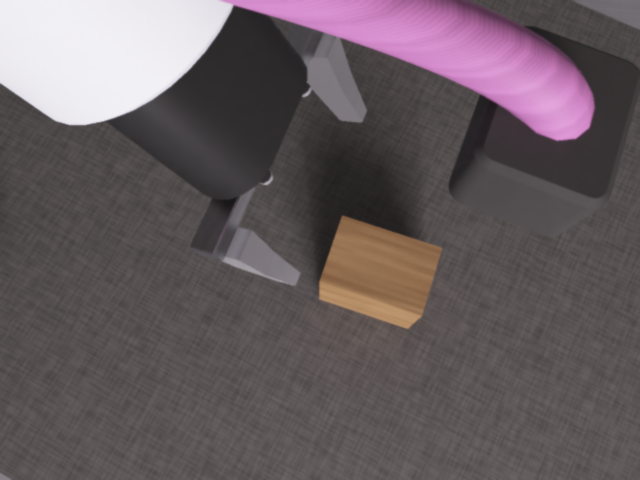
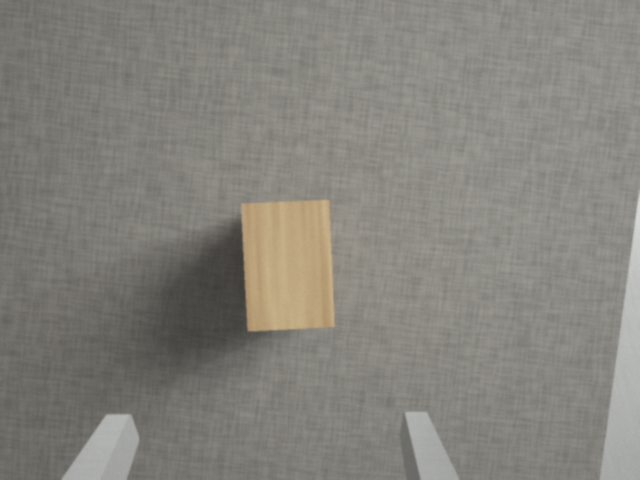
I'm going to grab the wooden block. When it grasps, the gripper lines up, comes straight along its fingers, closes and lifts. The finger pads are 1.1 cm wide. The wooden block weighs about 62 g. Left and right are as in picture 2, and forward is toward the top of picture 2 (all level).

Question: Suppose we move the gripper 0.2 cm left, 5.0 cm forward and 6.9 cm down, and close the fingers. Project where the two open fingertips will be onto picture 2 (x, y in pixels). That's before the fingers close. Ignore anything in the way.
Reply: (196, 225) and (362, 226)

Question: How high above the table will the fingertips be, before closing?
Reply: 5.5 cm

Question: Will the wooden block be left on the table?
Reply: Yes.
